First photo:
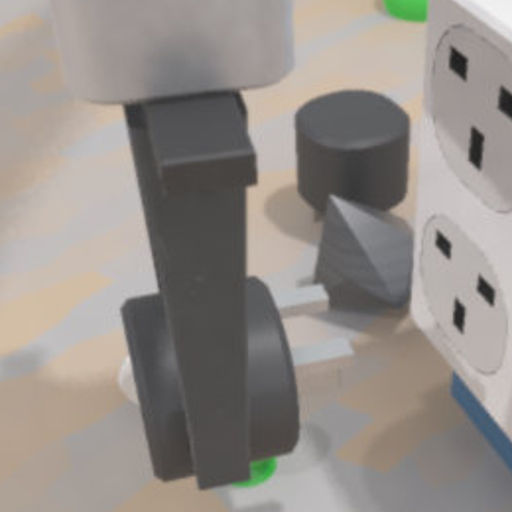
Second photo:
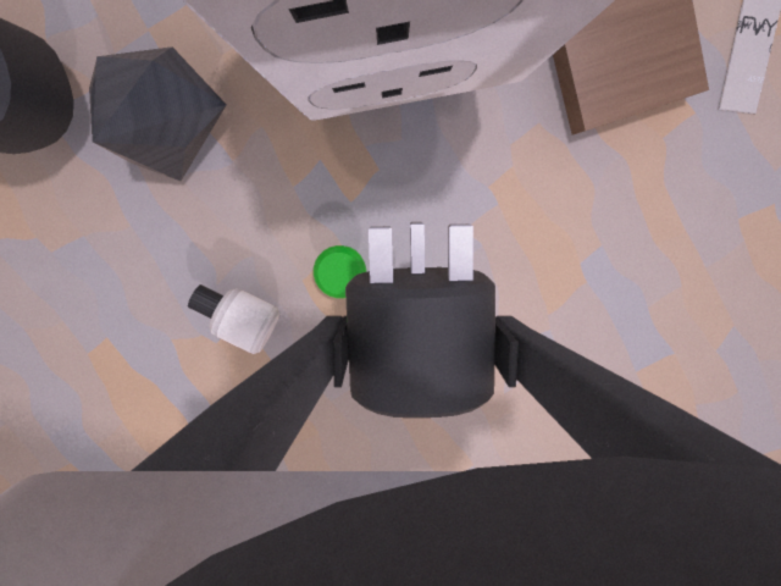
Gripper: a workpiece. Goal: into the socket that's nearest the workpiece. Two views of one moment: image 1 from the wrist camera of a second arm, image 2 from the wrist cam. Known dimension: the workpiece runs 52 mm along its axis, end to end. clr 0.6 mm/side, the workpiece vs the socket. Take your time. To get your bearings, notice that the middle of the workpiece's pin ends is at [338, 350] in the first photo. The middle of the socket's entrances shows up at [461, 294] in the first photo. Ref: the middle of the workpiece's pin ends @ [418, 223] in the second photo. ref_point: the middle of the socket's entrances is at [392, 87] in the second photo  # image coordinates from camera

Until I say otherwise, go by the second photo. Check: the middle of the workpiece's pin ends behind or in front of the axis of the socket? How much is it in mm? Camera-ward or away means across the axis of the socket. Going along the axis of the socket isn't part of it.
4.8 mm behind
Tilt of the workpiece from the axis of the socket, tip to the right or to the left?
Right
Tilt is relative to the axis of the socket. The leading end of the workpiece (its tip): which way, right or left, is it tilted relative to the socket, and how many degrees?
Right, 8.4°
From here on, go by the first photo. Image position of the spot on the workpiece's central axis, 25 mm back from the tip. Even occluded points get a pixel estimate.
[244, 370]
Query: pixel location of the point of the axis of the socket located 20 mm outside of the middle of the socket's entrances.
[396, 315]
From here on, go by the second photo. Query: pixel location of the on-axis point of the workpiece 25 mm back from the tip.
[419, 306]
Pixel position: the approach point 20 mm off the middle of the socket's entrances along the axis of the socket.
[404, 162]
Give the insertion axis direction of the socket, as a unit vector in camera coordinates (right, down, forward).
[-0.18, -0.97, -0.19]
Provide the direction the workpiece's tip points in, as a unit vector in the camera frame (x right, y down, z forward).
[-0.03, -0.98, -0.19]
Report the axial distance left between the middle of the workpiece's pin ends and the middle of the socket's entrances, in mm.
37.4
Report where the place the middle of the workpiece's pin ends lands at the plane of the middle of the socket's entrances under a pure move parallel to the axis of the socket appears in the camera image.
[396, 90]
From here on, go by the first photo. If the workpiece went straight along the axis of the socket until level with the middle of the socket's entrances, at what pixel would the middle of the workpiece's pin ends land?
[461, 310]
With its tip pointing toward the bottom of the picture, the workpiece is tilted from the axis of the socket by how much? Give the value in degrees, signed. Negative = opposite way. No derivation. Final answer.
6.0
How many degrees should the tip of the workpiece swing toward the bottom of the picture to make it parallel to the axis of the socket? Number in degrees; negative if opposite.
-6.0
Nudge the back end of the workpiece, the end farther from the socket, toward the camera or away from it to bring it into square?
Toward the camera
